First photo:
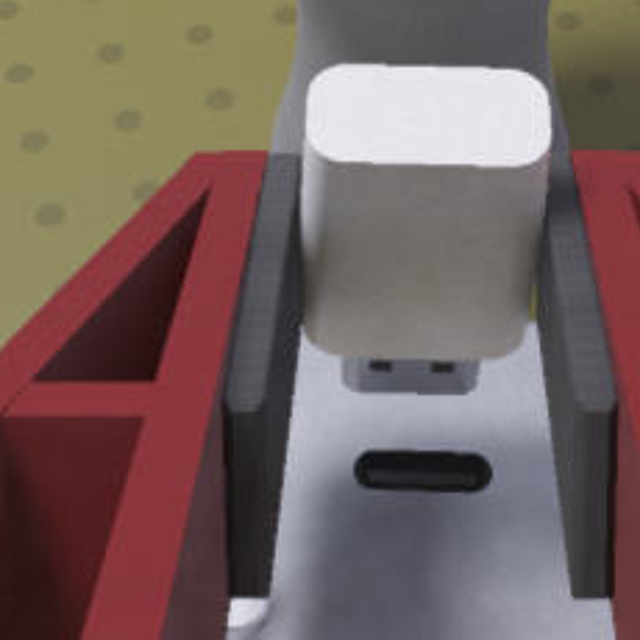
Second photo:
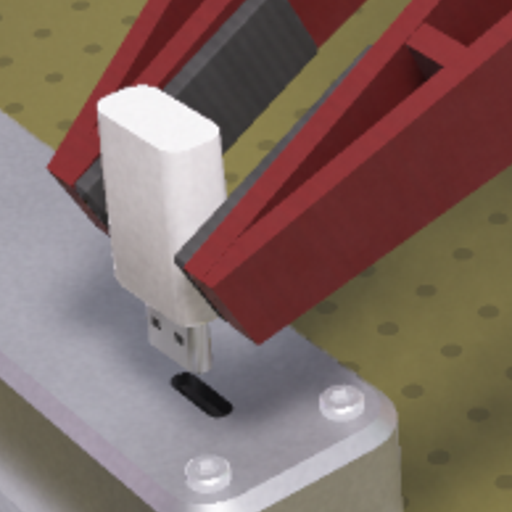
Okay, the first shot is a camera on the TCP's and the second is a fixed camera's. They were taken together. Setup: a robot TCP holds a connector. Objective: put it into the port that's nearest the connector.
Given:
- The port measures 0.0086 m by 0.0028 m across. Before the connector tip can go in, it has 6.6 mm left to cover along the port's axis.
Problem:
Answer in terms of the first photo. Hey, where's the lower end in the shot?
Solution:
[409, 377]

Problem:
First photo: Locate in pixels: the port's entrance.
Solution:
[422, 470]

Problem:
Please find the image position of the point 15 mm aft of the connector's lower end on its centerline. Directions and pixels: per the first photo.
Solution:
[420, 231]

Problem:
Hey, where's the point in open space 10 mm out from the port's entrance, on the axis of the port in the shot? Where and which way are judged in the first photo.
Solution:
[425, 377]

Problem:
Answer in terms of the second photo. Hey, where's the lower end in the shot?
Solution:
[181, 355]

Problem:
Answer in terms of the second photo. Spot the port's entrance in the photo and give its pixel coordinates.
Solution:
[201, 394]

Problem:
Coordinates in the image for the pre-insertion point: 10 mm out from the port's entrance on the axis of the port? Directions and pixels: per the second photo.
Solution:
[191, 311]

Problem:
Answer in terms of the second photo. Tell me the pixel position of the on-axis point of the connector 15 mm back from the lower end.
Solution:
[167, 218]

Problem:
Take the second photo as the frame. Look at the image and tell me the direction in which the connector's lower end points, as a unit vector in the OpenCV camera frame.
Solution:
[0.00, 0.76, 0.65]

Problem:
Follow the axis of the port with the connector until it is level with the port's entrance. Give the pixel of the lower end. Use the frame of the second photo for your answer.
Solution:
[188, 409]

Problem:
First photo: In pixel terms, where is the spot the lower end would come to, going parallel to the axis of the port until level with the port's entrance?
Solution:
[408, 437]

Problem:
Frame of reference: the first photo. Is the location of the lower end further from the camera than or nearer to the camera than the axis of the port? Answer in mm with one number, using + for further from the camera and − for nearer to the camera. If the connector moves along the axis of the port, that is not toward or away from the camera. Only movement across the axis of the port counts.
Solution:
2.2

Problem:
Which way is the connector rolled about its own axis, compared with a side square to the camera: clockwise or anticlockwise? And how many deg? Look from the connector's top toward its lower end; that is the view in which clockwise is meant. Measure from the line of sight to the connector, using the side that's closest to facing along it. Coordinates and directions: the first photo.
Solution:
4° anticlockwise

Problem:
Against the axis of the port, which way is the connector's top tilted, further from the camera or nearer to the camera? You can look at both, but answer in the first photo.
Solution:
Nearer

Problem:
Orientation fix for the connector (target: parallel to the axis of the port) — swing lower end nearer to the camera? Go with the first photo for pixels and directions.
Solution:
Yes

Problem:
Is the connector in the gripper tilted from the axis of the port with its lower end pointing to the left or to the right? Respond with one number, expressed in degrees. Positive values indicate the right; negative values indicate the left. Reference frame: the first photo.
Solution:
-1
